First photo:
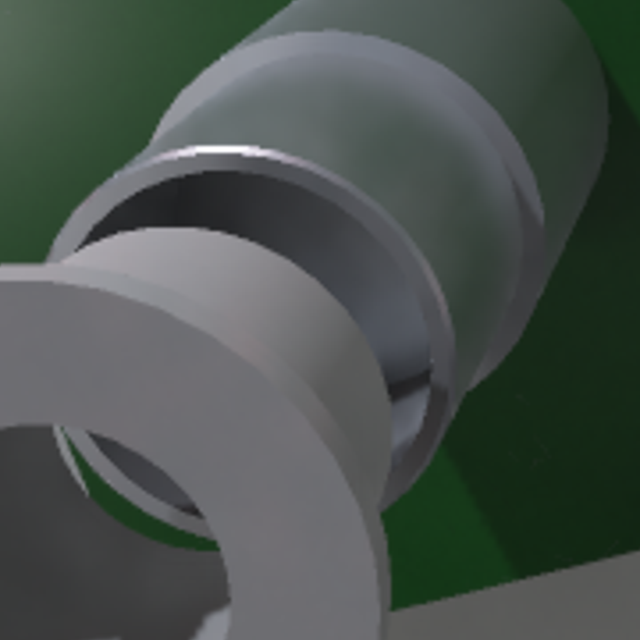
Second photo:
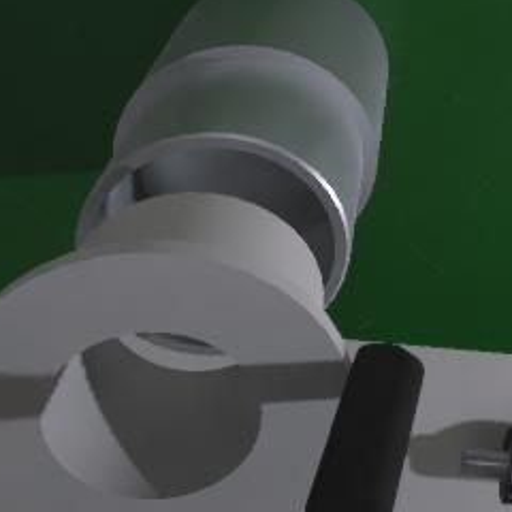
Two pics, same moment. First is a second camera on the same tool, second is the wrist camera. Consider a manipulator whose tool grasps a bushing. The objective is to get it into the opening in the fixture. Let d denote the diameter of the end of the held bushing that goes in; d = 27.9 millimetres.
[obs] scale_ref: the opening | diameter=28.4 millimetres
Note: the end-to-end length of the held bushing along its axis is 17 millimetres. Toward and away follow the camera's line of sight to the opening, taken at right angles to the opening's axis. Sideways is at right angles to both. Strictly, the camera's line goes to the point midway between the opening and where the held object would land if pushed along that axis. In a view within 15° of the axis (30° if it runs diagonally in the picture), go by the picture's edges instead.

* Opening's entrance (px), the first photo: [241, 353]
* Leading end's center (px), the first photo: [193, 418]
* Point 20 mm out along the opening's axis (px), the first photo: [107, 519]
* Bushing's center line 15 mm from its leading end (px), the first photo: [81, 557]
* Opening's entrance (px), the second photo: [215, 250]
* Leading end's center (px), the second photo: [197, 298]
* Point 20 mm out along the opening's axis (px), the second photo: [171, 370]
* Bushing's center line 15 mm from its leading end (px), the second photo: [160, 399]
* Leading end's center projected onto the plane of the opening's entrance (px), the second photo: [214, 252]
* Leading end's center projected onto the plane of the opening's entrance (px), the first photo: [244, 353]
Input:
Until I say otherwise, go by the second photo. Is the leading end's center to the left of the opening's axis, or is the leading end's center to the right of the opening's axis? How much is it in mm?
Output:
0 mm
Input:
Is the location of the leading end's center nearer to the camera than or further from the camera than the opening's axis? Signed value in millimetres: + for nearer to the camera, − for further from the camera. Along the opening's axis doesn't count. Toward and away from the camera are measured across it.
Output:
0
